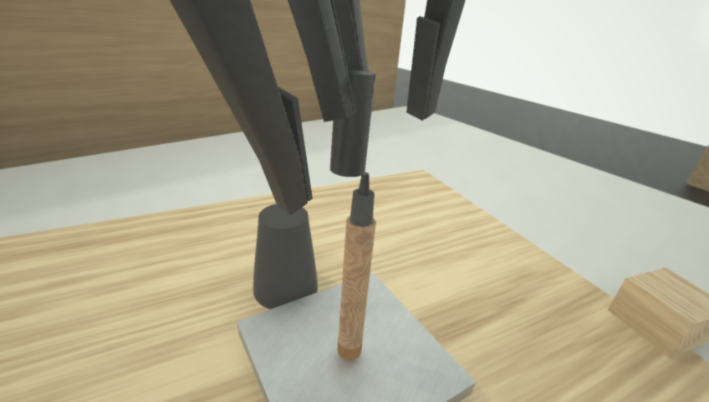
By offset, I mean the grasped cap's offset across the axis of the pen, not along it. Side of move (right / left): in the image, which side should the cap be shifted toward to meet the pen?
Right

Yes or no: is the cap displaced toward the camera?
Yes

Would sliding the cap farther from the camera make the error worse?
No

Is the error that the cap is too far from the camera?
No

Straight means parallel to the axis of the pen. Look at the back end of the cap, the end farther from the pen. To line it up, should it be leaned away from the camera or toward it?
Toward it

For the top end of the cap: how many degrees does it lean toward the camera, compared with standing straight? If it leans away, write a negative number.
-5°
